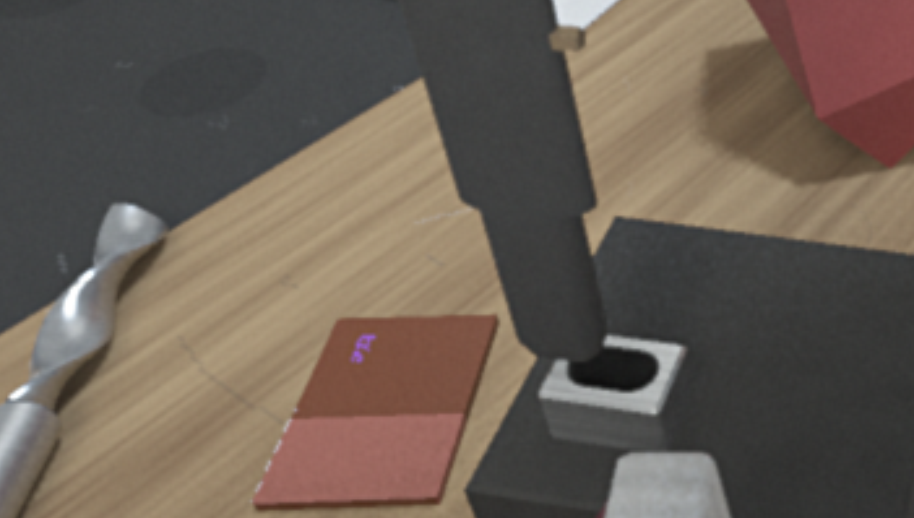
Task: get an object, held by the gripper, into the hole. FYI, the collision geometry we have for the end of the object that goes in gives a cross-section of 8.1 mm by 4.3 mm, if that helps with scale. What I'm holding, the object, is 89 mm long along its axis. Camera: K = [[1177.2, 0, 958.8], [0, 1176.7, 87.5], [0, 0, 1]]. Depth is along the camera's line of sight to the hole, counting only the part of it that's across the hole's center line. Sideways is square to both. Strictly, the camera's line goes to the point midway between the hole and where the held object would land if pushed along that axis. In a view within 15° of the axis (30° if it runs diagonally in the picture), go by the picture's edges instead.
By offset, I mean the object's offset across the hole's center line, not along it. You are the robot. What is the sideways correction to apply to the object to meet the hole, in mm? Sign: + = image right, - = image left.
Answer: +3.4 mm

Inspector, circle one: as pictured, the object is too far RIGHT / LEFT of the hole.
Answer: Left

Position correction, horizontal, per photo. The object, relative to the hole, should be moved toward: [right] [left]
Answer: Right

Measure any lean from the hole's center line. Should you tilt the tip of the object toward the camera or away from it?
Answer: away

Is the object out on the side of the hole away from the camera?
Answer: No

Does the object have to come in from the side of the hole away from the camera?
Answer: No
